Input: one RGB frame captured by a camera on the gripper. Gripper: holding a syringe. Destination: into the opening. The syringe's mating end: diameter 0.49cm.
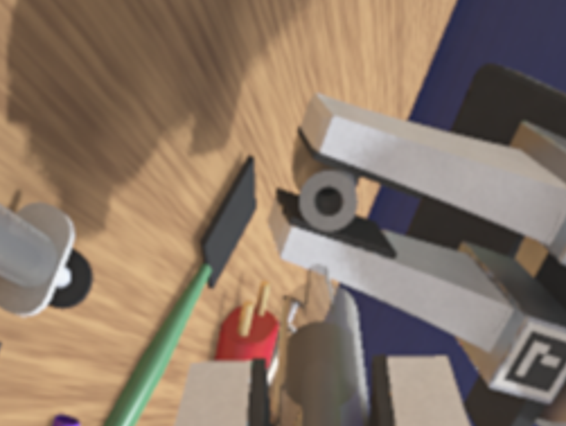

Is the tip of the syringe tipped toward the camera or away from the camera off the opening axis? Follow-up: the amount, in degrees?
toward, 1 deg

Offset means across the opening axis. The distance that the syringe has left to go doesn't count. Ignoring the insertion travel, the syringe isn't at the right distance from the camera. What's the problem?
It's too far from the camera.

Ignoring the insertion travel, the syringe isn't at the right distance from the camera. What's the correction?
Bring it closer to the camera.

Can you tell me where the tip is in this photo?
[318, 275]

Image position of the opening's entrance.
[328, 201]

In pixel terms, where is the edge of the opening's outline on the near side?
[328, 186]

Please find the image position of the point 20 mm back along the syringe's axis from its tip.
[319, 323]

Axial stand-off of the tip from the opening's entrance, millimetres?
Can't tell exactly from nearly end-on: about 6 to 22 mm. A side view would settle it.

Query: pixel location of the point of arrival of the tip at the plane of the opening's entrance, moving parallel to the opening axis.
[317, 244]
